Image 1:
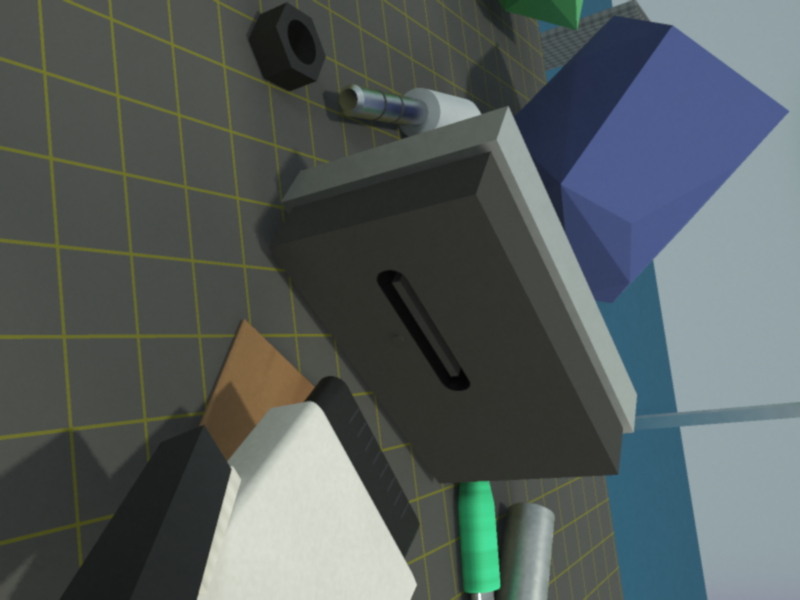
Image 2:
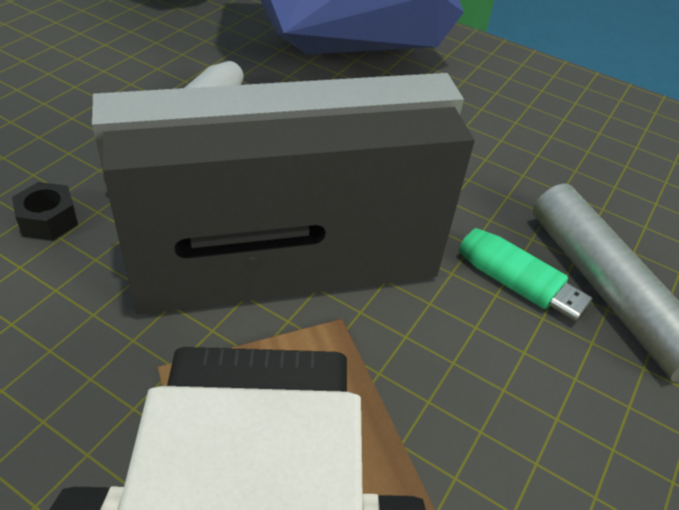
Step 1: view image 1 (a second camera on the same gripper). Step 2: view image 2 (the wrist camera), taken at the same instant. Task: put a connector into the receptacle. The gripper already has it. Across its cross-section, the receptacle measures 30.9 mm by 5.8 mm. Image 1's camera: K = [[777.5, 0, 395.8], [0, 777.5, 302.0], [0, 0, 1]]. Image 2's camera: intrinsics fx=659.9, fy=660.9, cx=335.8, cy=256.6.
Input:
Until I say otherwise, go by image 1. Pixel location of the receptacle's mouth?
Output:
x=425, y=334

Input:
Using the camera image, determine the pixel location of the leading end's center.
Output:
x=371, y=456

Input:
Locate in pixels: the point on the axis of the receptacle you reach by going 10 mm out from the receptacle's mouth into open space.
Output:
x=410, y=376

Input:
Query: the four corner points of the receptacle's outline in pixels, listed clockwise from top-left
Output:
x=371, y=274, x=400, y=267, x=474, y=388, x=447, y=392

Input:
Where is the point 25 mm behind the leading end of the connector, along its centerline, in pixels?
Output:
x=295, y=584

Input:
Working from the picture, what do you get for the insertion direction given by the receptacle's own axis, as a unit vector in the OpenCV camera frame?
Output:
[0.28, -0.68, 0.68]

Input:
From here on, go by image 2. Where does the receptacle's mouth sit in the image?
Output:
x=251, y=241

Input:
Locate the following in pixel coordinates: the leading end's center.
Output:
x=261, y=357

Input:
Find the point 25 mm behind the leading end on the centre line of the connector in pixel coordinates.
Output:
x=245, y=494

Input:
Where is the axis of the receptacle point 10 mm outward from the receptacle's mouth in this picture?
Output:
x=258, y=277

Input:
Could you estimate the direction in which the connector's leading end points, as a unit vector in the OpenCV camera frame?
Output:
[0.01, -0.71, 0.71]

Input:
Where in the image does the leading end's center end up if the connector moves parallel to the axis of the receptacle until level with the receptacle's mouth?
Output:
x=240, y=243

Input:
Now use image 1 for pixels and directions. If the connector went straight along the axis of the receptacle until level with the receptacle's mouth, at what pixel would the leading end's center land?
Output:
x=418, y=325

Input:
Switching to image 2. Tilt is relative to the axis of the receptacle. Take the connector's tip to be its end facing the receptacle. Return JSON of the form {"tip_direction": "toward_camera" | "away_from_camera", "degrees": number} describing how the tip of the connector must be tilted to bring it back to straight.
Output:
{"tip_direction": "toward_camera", "degrees": 3}

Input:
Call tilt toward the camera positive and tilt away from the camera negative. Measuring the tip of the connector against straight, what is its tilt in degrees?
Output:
-3°

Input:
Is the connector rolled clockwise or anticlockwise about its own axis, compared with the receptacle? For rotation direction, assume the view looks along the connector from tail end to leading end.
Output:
anticlockwise

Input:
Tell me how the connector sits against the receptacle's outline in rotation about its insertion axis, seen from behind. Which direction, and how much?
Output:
Counterclockwise, 2 degrees

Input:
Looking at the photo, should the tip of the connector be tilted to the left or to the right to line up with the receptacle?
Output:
To the left.
